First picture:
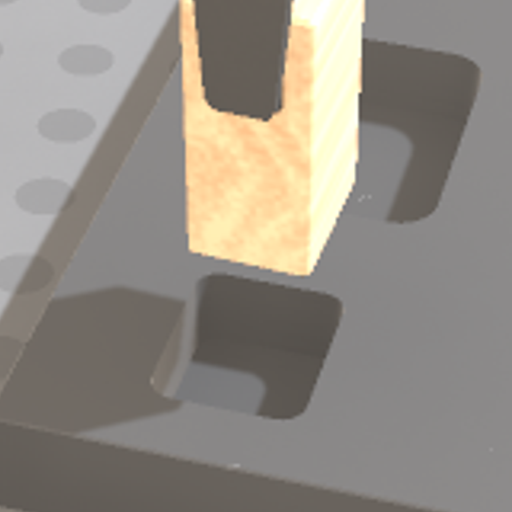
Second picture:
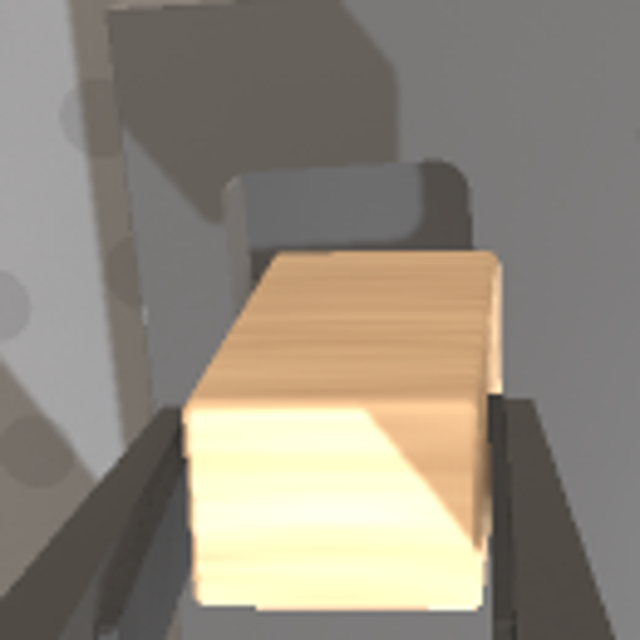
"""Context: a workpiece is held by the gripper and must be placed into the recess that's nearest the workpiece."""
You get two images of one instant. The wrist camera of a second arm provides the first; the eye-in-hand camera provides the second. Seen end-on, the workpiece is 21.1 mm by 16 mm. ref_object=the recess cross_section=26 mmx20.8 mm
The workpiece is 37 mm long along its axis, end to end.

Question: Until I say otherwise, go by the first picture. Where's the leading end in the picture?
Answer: x=273, y=215

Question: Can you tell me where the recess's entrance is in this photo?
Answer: x=249, y=344

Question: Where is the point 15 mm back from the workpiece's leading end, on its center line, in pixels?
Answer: x=274, y=118

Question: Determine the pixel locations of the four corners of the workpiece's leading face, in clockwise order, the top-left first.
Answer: x=242, y=157, x=351, y=180, x=305, y=277, x=191, y=251

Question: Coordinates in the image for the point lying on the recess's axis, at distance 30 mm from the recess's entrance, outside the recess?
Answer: x=251, y=156

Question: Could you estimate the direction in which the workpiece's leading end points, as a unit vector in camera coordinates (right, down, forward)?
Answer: [-0.02, 0.65, 0.76]

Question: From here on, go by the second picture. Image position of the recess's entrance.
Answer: x=351, y=262

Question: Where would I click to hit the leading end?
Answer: x=388, y=332

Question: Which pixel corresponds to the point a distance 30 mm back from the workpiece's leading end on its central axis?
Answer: x=345, y=468

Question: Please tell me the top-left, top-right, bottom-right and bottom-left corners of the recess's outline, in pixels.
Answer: x=219, y=174, x=467, y=158, x=481, y=349, x=239, y=362

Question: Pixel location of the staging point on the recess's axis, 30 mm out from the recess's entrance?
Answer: x=316, y=368

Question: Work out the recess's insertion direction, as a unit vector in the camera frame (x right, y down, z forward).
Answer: [0.04, -0.20, 0.98]

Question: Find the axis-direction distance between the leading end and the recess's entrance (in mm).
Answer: 17.7 mm

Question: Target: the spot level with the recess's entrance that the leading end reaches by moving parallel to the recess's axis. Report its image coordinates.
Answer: x=401, y=273

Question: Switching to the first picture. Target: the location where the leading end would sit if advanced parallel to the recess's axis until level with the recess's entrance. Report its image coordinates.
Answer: x=270, y=321

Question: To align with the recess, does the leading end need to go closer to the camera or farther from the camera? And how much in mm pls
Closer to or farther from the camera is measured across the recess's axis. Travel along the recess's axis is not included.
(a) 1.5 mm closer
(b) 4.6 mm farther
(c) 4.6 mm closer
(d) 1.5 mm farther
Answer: c

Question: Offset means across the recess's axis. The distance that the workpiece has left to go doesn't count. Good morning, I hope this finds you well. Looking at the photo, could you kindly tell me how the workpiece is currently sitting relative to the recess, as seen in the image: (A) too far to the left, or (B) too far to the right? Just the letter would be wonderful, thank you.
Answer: B

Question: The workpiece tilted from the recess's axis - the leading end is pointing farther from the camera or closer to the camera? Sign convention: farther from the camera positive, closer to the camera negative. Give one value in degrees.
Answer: 2

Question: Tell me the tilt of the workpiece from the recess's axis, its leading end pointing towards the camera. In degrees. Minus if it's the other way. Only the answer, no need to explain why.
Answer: -2

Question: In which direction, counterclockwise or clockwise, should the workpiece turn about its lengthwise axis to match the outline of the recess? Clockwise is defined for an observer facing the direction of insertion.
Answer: Counterclockwise

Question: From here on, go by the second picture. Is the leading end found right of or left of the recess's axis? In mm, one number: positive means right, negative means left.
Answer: 5.4

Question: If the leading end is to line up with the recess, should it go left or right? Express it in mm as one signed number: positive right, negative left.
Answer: -5.4
